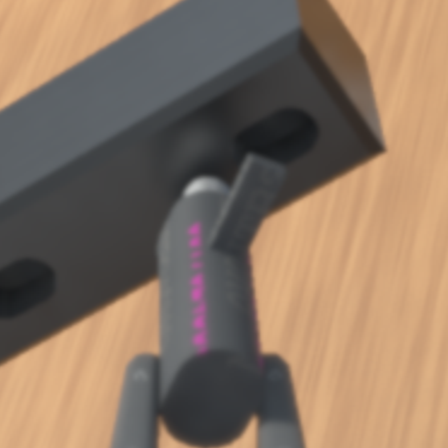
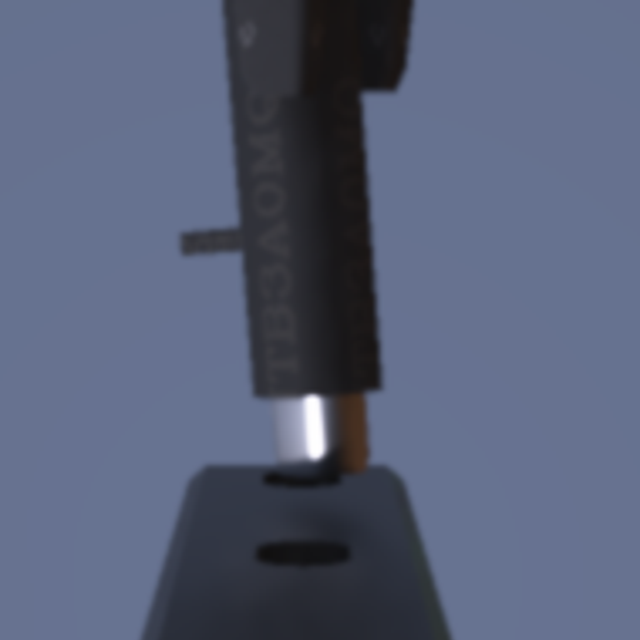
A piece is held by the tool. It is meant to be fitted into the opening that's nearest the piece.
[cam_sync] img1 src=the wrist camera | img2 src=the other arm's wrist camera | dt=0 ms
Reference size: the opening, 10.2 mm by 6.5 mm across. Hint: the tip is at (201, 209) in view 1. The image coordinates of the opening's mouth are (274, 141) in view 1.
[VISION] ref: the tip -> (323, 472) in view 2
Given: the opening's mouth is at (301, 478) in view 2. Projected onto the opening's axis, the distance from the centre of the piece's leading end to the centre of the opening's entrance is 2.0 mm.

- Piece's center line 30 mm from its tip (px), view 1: (209, 354)
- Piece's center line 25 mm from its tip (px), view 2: (299, 145)
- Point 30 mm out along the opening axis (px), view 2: (302, 104)
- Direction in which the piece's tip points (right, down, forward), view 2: [0.08, 0.99, 0.14]
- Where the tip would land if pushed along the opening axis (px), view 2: (323, 498)
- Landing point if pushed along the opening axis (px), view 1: (200, 199)
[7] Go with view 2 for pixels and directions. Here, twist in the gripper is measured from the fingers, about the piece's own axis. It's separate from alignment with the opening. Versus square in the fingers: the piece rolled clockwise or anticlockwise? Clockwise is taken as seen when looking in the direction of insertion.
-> Clockwise
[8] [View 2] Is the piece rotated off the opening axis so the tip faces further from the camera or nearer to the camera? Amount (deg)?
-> Nearer, 3°
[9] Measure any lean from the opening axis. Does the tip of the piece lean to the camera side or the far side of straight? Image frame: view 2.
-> It leans to the camera side, by 3°.
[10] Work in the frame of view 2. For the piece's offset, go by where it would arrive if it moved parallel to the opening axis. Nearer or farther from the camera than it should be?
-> nearer
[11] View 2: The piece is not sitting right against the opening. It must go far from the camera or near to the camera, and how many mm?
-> Far from the camera, by 10.6 mm.
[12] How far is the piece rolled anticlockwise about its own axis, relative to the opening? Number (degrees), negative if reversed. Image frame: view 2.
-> 34
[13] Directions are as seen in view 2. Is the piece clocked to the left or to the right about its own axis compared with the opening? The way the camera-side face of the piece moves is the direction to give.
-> Right
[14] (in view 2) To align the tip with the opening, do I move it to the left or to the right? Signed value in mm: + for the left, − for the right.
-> 1.7
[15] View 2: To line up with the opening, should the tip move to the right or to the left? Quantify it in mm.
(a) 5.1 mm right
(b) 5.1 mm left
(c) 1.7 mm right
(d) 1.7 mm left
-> d
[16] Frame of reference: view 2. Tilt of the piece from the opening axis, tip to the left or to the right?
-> Right
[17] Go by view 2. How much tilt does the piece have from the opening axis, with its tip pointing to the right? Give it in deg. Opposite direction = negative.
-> 4
